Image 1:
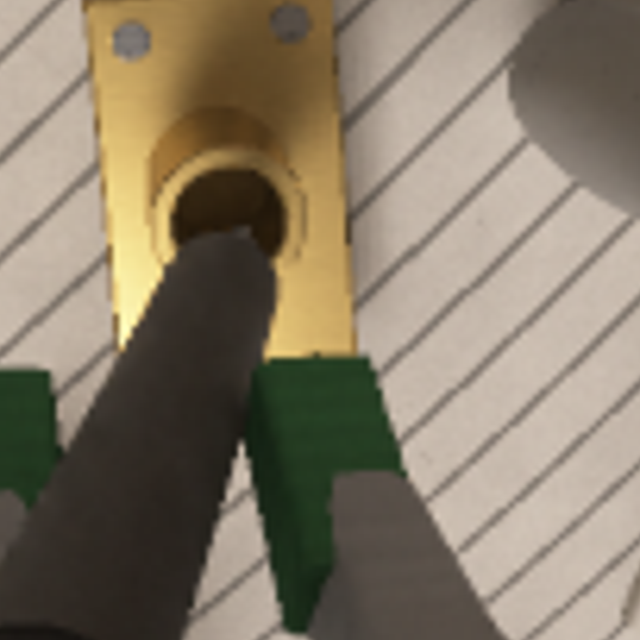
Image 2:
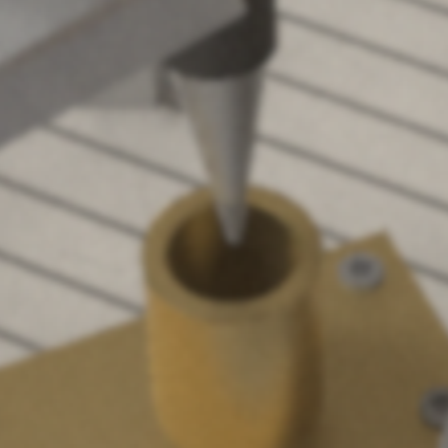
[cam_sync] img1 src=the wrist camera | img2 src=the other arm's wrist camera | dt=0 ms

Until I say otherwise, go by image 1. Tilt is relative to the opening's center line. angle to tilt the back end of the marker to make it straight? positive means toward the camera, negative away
-3.3°
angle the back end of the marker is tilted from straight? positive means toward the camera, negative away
+3.3°
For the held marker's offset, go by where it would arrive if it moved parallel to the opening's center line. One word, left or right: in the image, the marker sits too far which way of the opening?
right
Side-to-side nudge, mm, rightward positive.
-1.2 mm
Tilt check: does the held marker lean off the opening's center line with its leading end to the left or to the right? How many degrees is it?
Right, 8.9°
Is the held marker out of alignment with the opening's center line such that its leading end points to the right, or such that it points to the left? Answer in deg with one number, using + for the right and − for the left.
8.9
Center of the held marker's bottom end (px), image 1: (243, 231)
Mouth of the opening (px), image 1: (229, 224)
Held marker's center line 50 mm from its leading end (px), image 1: (182, 386)
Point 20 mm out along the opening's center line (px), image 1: (243, 275)
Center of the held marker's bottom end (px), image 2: (235, 239)
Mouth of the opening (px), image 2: (232, 249)
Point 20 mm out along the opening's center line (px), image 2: (225, 105)
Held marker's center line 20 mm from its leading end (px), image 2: (219, 68)
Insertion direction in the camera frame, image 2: [-0.02, 0.62, 0.78]
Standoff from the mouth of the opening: 3.0 mm
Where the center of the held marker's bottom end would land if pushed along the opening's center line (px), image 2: (236, 259)
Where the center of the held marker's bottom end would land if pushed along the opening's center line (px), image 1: (241, 224)
